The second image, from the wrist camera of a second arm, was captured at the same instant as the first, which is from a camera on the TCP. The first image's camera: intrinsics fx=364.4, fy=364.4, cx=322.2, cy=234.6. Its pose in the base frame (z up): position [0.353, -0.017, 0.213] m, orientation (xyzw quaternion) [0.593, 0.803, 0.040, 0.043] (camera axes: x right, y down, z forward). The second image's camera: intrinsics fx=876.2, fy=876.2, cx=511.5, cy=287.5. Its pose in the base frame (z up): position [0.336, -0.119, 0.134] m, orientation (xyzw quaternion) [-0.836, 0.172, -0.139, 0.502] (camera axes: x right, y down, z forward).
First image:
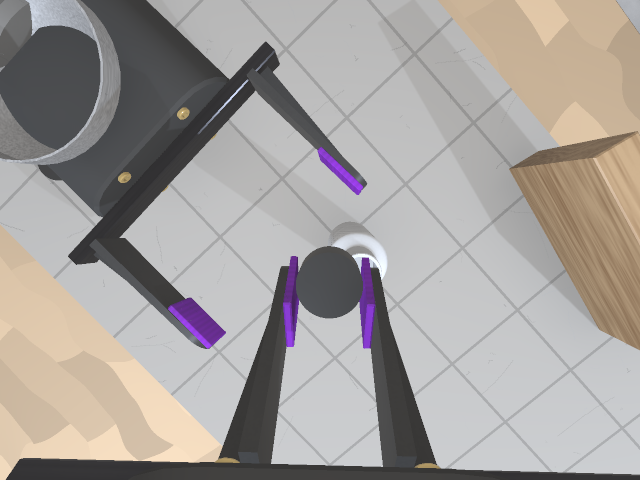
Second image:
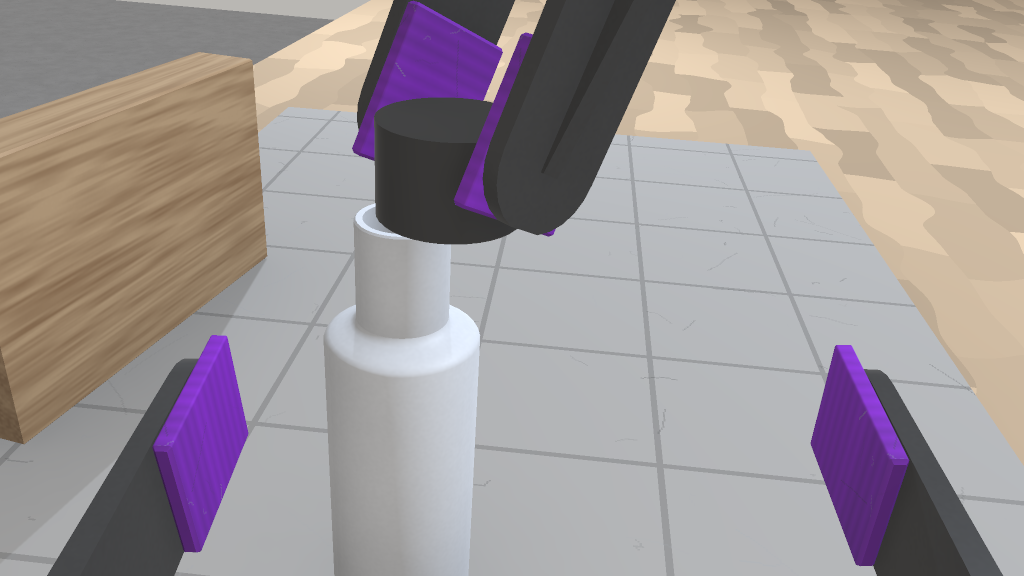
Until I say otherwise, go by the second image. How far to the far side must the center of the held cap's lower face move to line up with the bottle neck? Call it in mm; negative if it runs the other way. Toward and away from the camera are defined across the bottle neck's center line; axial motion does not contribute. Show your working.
The second image: leading end at (450, 214), bottle neck at (403, 217)
The first image: leading end at (329, 275), bottle neck at (361, 273)
Let g be the gap along the axis, d the offset away from the second image's camera, and s the offset to the right in the second image
s ≈ 7.2 mm
In the second image it looks 0.6 mm out along the axis: 0.92 g + 0.39 d - 0.01 s = 0.6
In the first image it looks -3.2 mm out along the axis: 0.23 g + 0.83 d + 0.5 s = -3.2
Solving: g = 4.8 mm, d = -9.5 mm
Final answer: 9.5
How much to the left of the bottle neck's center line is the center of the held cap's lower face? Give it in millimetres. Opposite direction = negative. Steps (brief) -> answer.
Leading end at (450, 214), bottle neck at (403, 217)
Gap along the axis ≈ 4.7 mm
Pushed straight on, it lands at (449, 243)
Its miss has a component of 46.7 px right
Scale that way ≈ 6.53 px/mm
Offset = 46.7 / 6.53 = 7.2 mm
Final answer: -7.2
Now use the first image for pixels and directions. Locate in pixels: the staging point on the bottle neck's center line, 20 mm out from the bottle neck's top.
(366, 287)
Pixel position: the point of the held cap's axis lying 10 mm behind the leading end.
(329, 282)
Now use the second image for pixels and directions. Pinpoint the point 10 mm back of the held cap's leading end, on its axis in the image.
(452, 149)
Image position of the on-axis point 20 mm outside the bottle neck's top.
(403, 92)
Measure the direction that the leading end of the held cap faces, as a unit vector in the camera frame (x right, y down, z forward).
[-0.06, 0.89, 0.46]
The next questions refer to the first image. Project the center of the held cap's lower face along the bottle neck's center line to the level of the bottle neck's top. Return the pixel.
(329, 272)
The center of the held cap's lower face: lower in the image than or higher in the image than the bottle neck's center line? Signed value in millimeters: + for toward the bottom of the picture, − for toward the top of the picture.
-0.2
